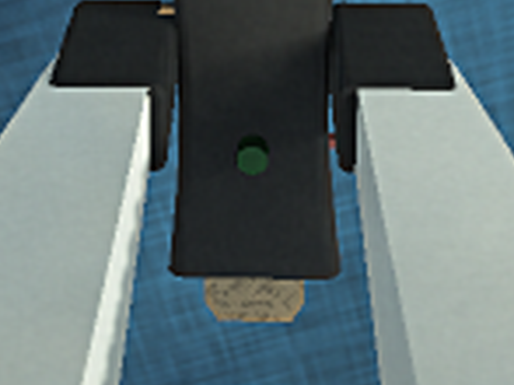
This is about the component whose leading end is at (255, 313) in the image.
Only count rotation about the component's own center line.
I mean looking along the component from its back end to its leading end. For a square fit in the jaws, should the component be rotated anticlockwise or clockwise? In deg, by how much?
Anticlockwise, 2 degrees
